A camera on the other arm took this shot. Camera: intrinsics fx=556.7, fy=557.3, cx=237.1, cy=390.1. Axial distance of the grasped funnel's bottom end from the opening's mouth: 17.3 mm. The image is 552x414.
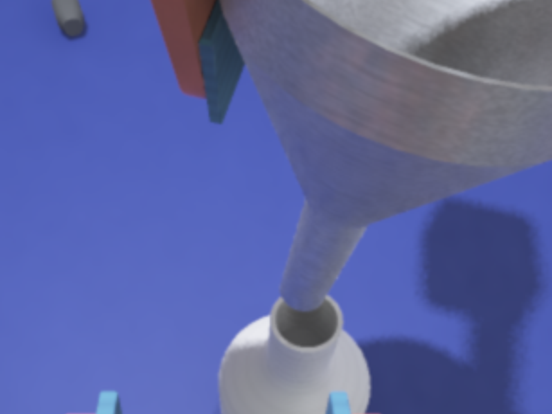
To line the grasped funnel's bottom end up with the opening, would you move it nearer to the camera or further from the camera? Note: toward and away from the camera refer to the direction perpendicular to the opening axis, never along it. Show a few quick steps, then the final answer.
Lower end at (301, 292), opening at (306, 319)
Gap along the axis ≈ 17.3 mm
Pushed straight in, it lands at (295, 326)
Its miss has a component of 8.5 px nearer to the camera
Scale that way ≈ 3.17 px/mm
Offset = 8.5 / 3.17 = 2.7 mm
Answer: Further
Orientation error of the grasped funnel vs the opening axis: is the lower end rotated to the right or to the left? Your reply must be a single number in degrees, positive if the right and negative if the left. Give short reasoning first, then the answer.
Lower end at (301, 292)
50 mm back along its center line: (379, 113)
If it were straight, that would be at (330, 126)
The difference has a component of 46.1 px to the right
At about 6.05 px/mm, that's 46.1 / 6.05 = 7.6 mm
Its tail end leans asin(7.6 / 50) = 9° that way, so its lower end points to the left
Answer: -9
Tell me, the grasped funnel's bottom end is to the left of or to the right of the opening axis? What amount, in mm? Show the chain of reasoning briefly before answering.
Lower end at (301, 292), opening at (306, 319)
Gap along the axis ≈ 17.3 mm
Pushed straight in, it lands at (295, 326)
Its miss has a component of 9.1 px to the left
Scale that way ≈ 3.63 px/mm
Offset = 9.1 / 3.63 = 2.5 mm
Answer: 2.5 mm left
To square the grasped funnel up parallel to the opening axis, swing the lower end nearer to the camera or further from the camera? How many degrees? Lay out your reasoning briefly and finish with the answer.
Lower end at (301, 292)
50 mm back along its center line: (379, 113)
If it were straight, that would be at (330, 126)
The difference has a component of 25.2 px further from the camera
At about 4.43 px/mm, that's 25.2 / 4.43 = 5.7 mm
Its tail end leans asin(5.7 / 50) = 7° that way, so its lower end points nearer to the camera
Answer: 7° further
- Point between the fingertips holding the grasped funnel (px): (399, 120)
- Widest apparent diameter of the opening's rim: 63 px
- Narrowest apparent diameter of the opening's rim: 55 px
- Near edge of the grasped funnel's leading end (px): (298, 310)
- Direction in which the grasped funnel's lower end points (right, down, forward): [-0.16, 0.45, 0.88]
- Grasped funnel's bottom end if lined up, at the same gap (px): (313, 284)
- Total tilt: 11°
